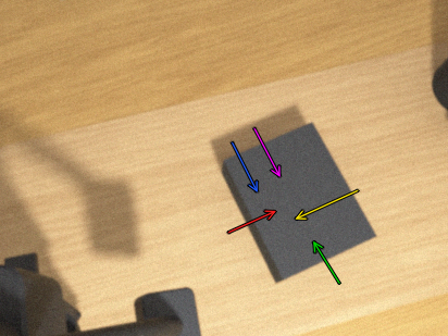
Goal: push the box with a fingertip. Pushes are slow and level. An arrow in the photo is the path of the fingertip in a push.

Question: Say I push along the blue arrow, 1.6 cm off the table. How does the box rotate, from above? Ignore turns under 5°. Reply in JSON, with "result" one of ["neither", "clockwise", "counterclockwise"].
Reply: {"result": "counterclockwise"}
